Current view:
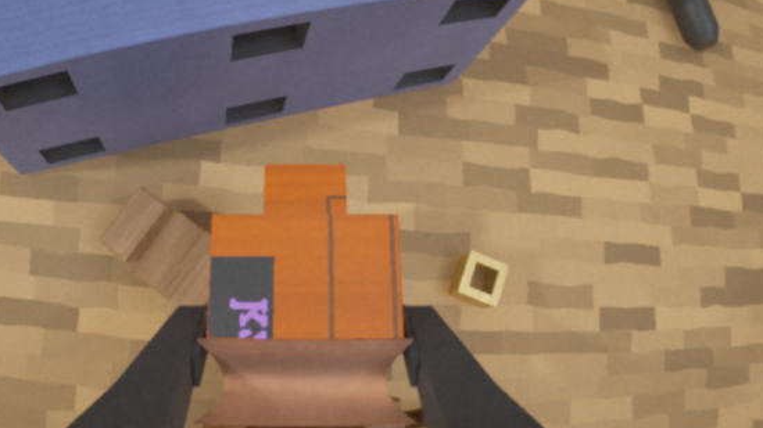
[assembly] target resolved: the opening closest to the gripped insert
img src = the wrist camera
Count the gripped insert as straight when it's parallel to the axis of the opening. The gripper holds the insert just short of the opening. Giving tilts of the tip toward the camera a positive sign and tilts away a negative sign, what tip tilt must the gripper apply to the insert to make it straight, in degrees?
+11°
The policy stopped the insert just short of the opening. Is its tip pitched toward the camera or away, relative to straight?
Its tip is pitched away from the camera.
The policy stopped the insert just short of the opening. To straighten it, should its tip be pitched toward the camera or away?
Its tip should be pitched toward the camera.
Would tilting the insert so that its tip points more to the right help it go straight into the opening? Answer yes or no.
no
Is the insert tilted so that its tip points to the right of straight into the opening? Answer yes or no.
yes
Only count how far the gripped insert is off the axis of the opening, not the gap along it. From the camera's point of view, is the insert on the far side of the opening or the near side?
The far side
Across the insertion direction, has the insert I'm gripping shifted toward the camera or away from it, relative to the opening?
It has shifted away from the camera.
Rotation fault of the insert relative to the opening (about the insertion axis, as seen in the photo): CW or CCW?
CCW
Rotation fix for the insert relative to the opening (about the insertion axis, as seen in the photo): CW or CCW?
CW
